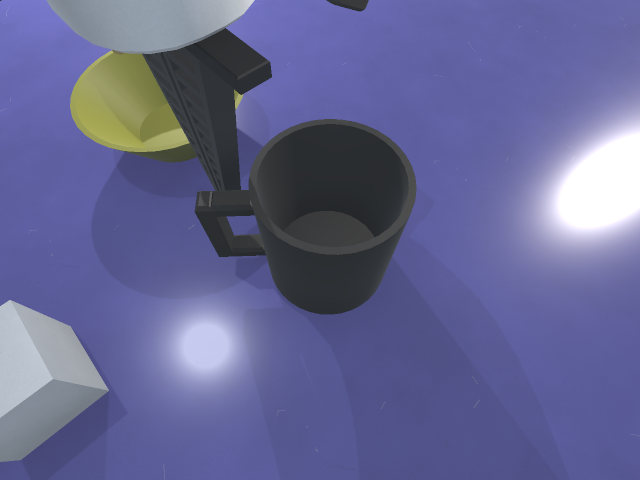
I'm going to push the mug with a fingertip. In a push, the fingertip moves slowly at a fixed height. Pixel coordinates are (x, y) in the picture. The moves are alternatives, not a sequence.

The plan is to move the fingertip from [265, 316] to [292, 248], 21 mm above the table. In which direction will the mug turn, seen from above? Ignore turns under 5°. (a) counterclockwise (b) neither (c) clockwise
c

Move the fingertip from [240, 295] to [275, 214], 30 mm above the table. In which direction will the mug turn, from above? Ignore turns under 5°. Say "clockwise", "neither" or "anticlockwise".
clockwise

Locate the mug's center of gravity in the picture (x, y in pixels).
[318, 231]

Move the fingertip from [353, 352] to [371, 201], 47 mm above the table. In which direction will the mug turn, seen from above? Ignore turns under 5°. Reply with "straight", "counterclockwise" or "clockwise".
counterclockwise

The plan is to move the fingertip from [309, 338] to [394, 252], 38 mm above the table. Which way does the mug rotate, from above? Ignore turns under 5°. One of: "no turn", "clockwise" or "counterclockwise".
counterclockwise

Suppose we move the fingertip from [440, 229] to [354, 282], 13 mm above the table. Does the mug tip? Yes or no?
No

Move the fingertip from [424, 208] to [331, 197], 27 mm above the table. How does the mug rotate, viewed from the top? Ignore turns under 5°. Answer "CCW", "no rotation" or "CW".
CCW
